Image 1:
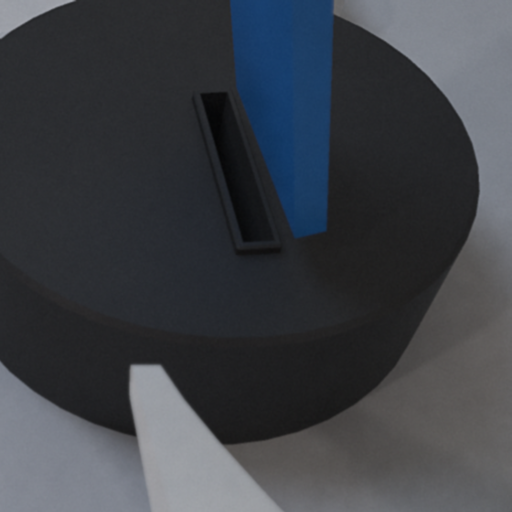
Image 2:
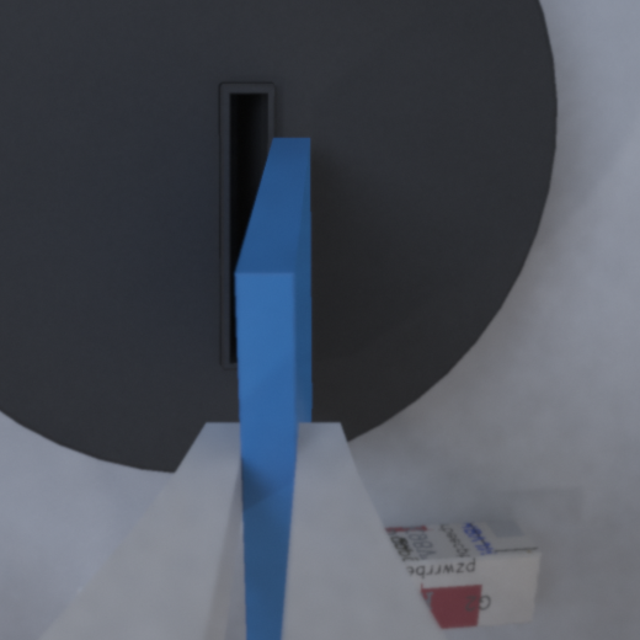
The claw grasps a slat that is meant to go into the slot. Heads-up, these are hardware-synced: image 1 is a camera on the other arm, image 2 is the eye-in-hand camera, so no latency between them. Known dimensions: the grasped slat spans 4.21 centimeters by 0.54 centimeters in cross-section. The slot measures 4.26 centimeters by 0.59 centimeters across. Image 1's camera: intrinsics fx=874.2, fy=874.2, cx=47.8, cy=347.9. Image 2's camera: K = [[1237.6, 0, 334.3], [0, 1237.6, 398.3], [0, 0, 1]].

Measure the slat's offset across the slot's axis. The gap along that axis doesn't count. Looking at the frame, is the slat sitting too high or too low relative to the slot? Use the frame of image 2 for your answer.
Too low
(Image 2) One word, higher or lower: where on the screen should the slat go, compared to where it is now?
higher
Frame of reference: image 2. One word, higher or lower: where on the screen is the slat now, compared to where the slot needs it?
lower
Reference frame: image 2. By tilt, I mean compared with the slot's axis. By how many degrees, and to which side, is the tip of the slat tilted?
13.2° to the right
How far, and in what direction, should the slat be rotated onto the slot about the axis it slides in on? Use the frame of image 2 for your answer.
1.6 degrees clockwise
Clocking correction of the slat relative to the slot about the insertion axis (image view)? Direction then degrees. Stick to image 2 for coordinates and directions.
CW 1.6 deg
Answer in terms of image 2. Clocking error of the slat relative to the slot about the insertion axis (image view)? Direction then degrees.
CCW 1.6 deg
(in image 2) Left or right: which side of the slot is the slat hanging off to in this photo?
right
